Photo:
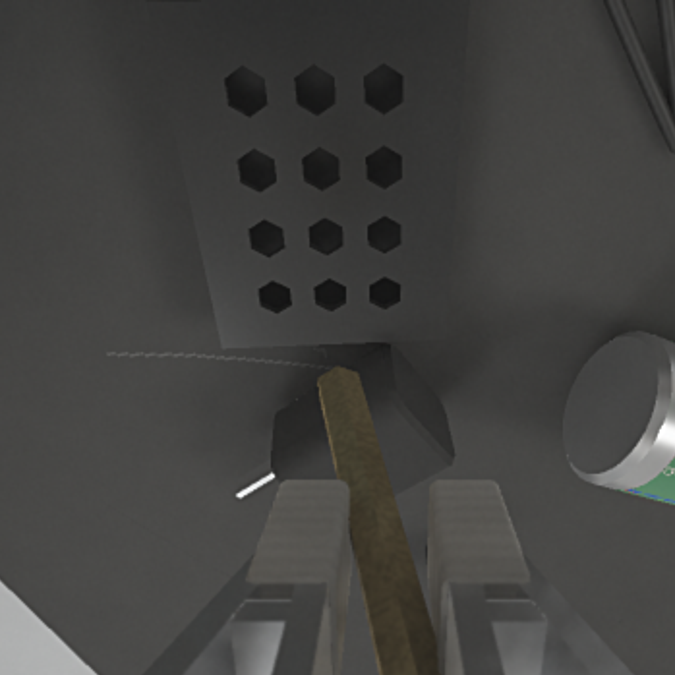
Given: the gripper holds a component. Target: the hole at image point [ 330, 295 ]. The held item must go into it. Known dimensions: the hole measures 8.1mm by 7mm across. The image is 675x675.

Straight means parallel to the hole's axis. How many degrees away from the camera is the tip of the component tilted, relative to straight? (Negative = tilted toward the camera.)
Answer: -2°
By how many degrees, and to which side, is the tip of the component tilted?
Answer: 8° to the left
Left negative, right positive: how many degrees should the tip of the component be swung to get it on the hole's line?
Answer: 8°
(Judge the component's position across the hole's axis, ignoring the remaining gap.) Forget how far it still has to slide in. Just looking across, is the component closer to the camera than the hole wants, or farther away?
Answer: closer
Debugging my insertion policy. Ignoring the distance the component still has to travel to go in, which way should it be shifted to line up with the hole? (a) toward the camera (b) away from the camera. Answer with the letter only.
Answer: b
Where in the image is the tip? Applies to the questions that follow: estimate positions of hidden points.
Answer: (338, 383)
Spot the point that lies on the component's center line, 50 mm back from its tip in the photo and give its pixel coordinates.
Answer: (405, 650)
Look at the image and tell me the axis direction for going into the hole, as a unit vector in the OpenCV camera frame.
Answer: [-0.08, -0.69, 0.72]
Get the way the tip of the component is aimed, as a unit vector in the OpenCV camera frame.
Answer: [-0.21, -0.70, 0.68]
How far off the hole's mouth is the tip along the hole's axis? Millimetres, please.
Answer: 39.0 mm
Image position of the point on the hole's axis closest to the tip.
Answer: (331, 405)
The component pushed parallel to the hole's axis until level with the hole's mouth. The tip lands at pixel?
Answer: (335, 275)
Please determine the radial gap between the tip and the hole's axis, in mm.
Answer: 4.9 mm
